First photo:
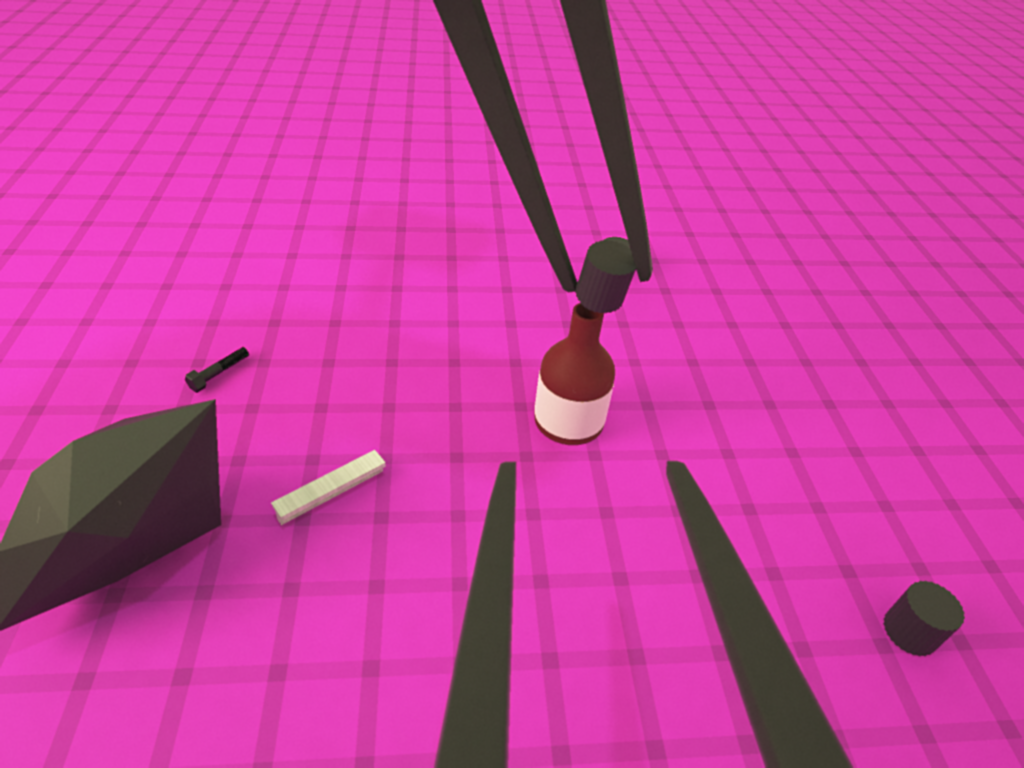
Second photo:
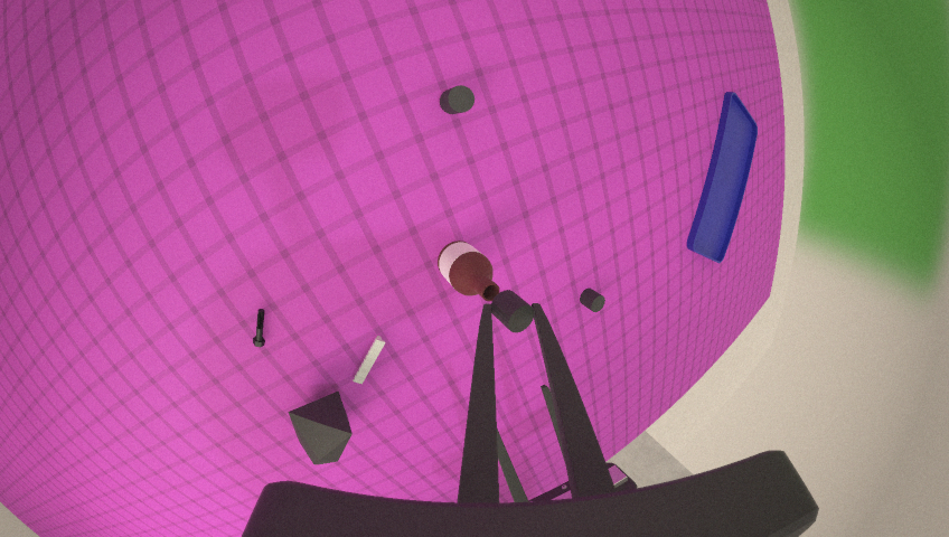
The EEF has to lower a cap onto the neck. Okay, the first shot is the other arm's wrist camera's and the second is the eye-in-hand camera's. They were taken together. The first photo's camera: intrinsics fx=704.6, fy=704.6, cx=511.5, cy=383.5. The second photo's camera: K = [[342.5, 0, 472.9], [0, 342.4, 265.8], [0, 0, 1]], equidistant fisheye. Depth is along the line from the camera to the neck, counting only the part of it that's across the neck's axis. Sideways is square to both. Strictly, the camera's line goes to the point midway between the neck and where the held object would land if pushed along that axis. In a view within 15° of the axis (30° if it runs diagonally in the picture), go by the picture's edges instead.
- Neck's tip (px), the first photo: (588, 311)
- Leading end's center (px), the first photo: (599, 295)
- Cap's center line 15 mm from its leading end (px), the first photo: (610, 262)
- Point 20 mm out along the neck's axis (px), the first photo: (596, 264)
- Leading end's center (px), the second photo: (503, 303)
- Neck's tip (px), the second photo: (491, 292)
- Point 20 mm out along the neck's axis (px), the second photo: (507, 307)
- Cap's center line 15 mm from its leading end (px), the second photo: (519, 316)
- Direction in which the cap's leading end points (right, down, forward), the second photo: [-0.49, -0.40, 0.77]
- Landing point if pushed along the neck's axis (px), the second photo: (495, 296)
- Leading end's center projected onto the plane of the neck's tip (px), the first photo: (595, 317)
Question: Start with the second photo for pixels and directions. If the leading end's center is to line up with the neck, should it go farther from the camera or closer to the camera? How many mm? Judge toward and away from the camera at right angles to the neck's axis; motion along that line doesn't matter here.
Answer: Closer, 4.2 mm
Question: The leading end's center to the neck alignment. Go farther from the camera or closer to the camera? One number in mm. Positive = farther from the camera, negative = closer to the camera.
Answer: -4.2
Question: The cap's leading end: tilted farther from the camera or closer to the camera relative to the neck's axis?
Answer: Closer
